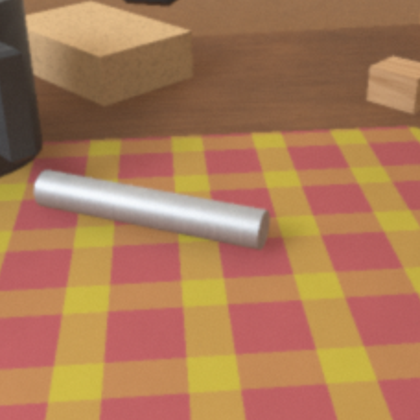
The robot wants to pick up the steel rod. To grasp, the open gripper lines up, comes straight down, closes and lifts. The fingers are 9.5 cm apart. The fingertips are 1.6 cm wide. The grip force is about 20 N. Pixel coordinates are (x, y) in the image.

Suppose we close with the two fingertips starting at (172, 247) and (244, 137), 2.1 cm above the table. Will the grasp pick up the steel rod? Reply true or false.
false
